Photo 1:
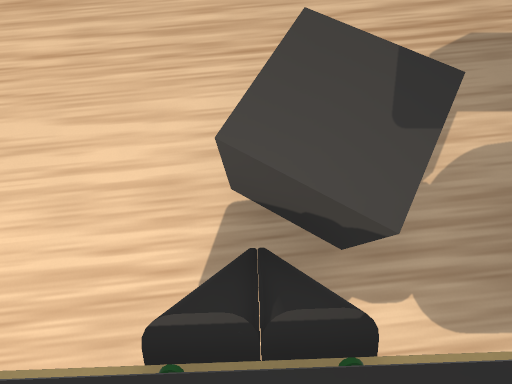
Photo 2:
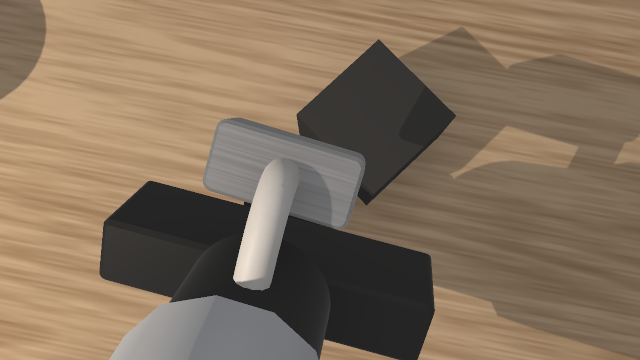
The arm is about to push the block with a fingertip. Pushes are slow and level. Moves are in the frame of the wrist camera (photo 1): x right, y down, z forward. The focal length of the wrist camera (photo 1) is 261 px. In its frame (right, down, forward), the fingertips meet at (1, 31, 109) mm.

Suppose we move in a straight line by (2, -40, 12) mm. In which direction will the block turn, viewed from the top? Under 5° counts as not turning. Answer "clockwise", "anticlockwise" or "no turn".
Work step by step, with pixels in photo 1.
The push goes from (257, 266) to (262, 173).
In photo 1, it goes mostly up.
The center of mass is at (325, 142). Projected to the push's height, it's at (318, 155).
The push's line passes left of the center of mass.
Pushing up, left of the center of mass, turns it clockwise.
Answer: clockwise
